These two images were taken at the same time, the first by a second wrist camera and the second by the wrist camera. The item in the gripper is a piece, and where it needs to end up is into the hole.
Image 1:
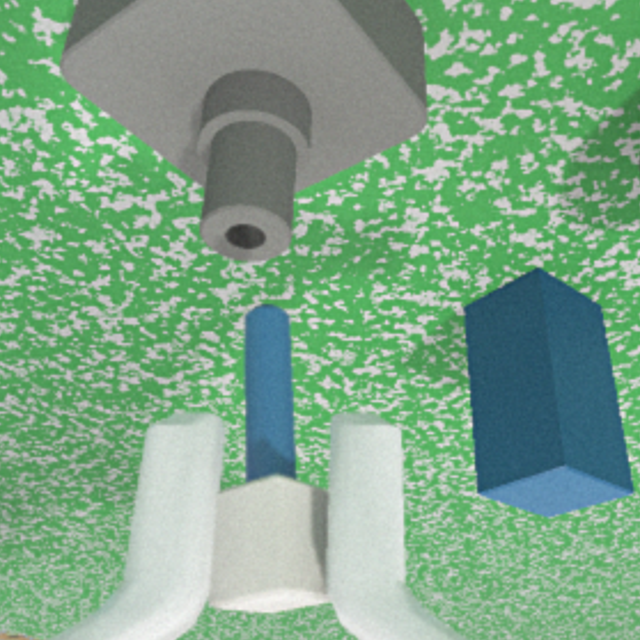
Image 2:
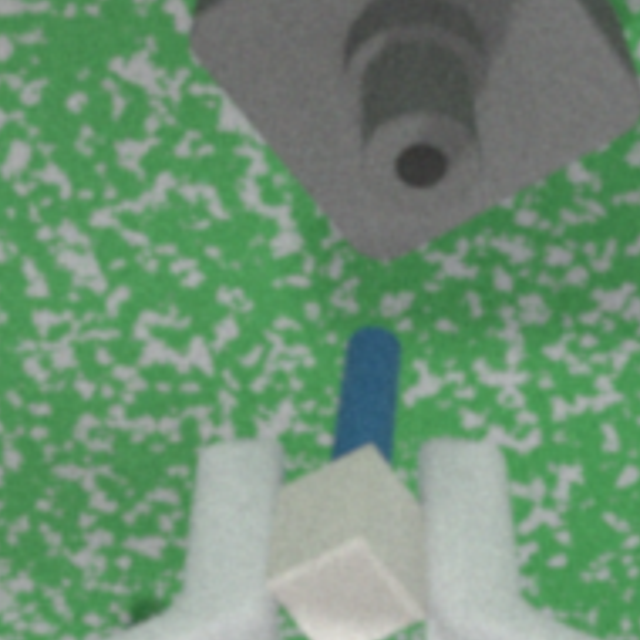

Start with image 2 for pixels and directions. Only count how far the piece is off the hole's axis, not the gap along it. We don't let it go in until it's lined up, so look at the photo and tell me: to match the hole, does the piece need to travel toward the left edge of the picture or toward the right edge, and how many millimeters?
Toward the right edge, 5.7 mm

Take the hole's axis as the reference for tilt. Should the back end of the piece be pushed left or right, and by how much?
Right, 5°

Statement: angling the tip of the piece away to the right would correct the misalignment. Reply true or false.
false

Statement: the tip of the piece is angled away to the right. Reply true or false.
true

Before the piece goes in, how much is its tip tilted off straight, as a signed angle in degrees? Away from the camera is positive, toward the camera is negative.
+4°

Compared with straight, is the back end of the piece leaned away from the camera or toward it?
Toward the camera

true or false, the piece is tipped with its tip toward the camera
false

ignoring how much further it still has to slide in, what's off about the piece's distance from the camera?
it's too far

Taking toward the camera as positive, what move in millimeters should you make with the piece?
8.8 mm
